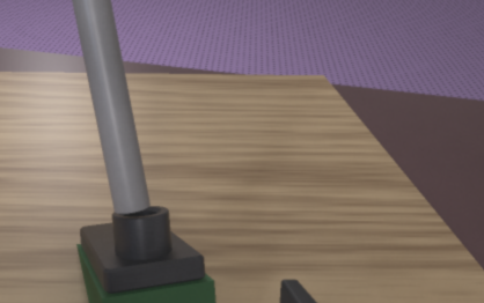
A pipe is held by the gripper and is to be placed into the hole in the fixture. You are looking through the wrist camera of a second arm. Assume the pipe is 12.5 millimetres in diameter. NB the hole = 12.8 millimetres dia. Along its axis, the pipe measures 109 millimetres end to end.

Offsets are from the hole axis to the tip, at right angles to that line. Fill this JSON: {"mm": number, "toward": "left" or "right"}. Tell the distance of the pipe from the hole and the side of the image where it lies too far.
{"mm": 2.6, "toward": "left"}
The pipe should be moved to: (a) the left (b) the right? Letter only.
b
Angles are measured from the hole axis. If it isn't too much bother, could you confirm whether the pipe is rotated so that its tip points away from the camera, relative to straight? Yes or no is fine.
Yes
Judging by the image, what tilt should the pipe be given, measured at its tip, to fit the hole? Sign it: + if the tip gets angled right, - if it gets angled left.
-6°
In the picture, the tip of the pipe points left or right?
right
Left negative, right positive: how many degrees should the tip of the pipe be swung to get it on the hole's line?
-6°
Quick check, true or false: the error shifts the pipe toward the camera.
True
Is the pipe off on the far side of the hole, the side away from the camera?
No
